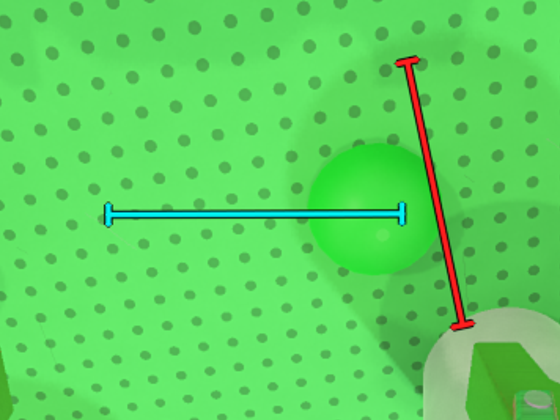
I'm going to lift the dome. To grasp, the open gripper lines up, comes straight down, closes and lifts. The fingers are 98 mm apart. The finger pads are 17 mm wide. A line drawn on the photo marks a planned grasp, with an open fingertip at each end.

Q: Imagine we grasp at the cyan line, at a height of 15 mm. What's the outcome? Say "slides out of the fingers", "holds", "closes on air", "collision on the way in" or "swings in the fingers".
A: collision on the way in
